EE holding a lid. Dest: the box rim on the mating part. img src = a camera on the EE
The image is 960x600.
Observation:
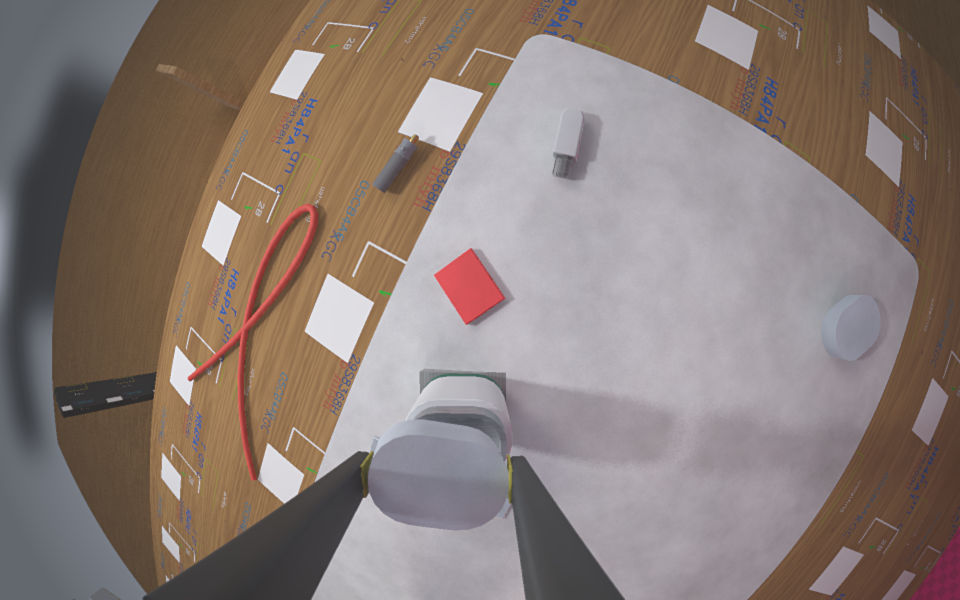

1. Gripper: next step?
Swing the lid's tail end 7.4° left and 2.3° farther from the camera, pivoting on its leading end. Turn it 10.6° counterclockwise, as seen from its tail end. Move the lid 6.6 mm right. Then guide it straight on.
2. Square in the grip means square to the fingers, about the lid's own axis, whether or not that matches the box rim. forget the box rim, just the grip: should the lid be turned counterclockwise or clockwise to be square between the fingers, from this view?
counterclockwise
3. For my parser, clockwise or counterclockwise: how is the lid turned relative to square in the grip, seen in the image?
clockwise
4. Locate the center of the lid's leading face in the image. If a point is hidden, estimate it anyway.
(437, 465)
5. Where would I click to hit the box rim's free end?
(455, 447)
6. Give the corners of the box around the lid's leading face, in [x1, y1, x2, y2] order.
[374, 419, 500, 506]
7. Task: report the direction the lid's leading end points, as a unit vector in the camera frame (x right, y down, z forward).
[-0.13, 0.01, 0.99]
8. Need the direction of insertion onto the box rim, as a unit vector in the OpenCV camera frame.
[0.00, 0.00, 1.00]
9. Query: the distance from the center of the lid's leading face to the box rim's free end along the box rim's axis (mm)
25.7 mm
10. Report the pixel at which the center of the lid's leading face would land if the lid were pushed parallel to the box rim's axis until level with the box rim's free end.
(442, 444)
